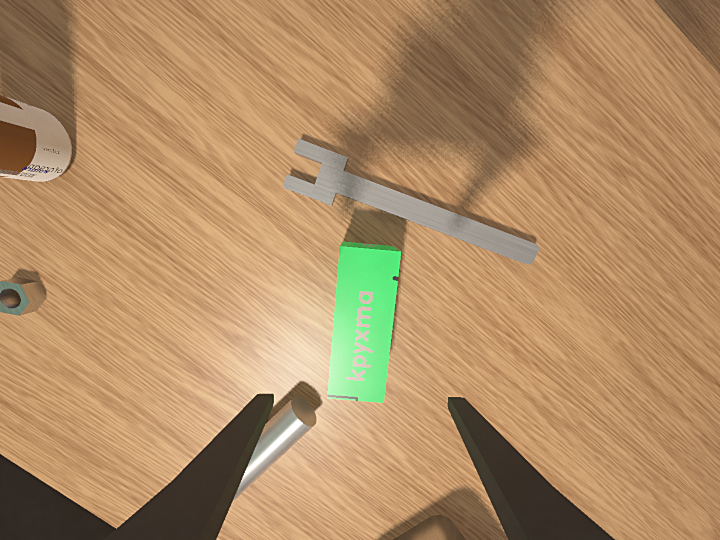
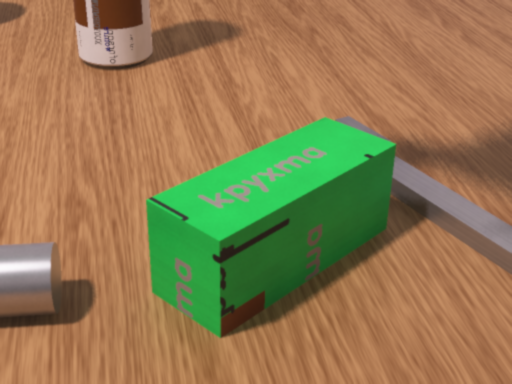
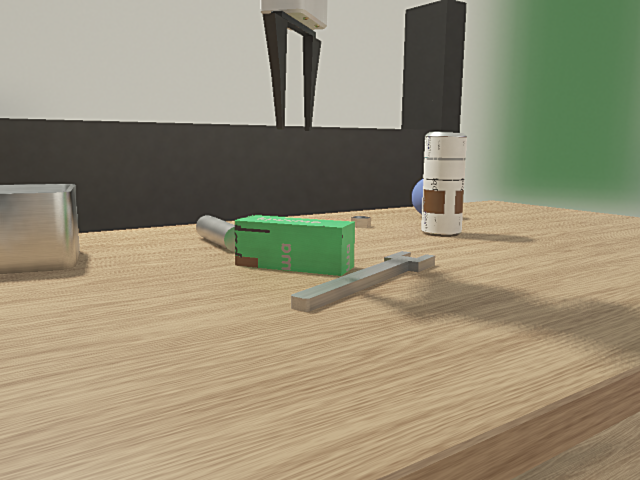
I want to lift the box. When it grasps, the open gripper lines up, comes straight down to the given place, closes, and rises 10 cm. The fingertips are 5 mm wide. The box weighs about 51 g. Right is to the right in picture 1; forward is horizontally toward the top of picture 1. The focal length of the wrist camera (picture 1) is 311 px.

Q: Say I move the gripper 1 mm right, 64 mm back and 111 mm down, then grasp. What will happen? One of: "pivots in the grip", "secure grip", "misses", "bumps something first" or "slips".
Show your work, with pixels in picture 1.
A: Open fingertips: [314, 393] and [405, 395]
Their height above the table: 21 mm
Way in: clear.
Between the pads: nothing. They close 6 mm to the side of it.
Answer: misses
